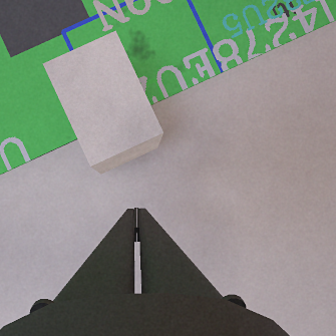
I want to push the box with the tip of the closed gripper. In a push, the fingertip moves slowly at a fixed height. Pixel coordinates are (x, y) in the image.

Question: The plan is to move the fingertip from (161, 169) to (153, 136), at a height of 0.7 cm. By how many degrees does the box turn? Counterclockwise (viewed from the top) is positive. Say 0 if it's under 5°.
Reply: 11
